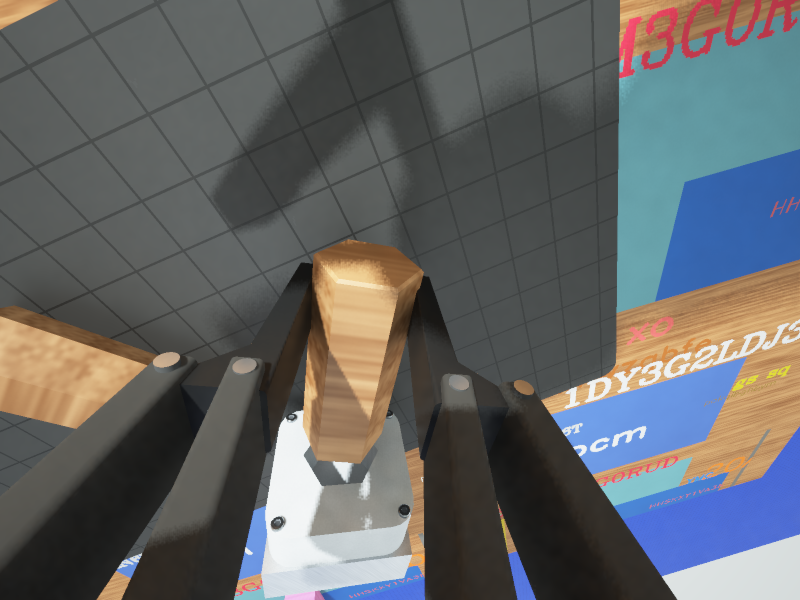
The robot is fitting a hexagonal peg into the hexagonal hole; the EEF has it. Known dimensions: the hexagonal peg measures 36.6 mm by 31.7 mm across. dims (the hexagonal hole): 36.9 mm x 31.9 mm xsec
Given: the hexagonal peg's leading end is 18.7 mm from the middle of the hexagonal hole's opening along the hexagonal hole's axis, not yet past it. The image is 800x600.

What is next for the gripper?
Swing the hexagonal peg's rear end 3° left, pivoting on its leading end. Turn it 7° counterclockwise, as seen from its rear end. Shift the hexagonal peg 1.6 mm away from the camera. Then guide it straight in.

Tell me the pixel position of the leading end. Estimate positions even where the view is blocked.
(342, 431)

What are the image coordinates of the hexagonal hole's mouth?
(341, 452)

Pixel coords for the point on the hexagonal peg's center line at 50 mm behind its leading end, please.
(355, 349)

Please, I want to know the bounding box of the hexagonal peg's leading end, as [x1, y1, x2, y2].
[306, 404, 376, 462]

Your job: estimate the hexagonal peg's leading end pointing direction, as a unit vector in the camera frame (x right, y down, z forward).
[-0.19, 0.83, 0.52]

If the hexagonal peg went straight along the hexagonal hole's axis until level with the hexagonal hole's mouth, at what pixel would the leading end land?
(340, 455)

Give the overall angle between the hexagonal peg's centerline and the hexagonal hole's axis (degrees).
3°
